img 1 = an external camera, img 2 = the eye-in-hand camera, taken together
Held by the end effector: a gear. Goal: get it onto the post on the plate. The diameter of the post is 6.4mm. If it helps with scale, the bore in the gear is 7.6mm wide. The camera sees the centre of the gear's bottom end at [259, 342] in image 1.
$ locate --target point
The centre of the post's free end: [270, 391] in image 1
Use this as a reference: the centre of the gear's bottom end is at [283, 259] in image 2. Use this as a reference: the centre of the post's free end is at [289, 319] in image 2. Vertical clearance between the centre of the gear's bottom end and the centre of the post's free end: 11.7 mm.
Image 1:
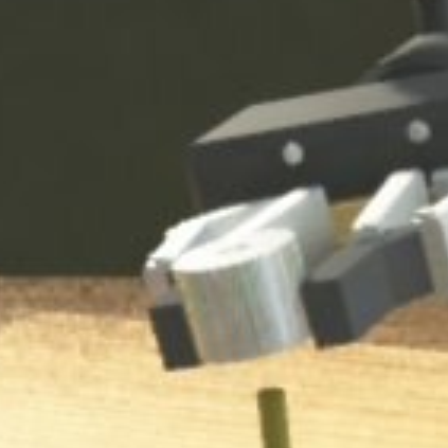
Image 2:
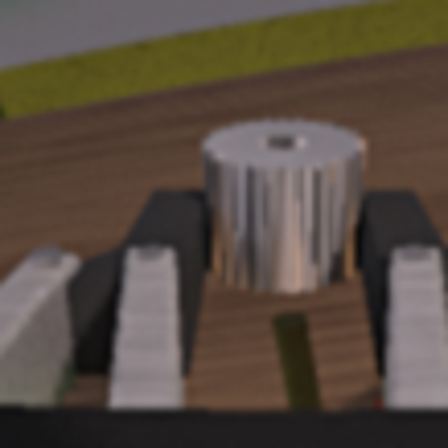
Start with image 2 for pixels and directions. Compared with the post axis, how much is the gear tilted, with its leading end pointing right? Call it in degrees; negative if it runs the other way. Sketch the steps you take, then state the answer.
Leading end at [283, 259]
20 mm back along its center line: [283, 151]
If it were straight, that would be at [263, 153]
The difference has a component of 19.9 px right
At about 5.98 px/mm, that's 19.9 / 5.98 = 3.3 mm
Its back end leans asin(3.3 / 20) = 9° that way, so its leading end points left
Answer: -9
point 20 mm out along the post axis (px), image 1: [261, 305]
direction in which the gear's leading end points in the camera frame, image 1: [0.21, 0.93, 0.30]
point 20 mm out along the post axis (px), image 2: [269, 219]
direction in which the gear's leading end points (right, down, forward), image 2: [0.00, 0.92, 0.39]
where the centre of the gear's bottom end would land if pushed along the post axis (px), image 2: [294, 316]
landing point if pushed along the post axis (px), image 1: [265, 392]
